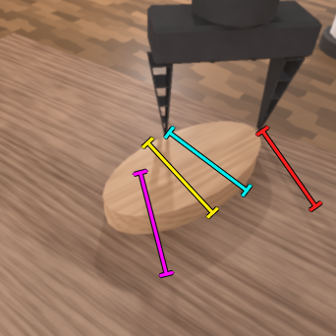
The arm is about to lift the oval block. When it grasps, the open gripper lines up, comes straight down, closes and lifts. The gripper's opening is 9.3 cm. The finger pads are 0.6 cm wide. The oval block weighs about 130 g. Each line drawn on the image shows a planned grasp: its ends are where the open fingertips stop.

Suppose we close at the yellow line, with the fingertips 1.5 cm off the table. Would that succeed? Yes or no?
Yes
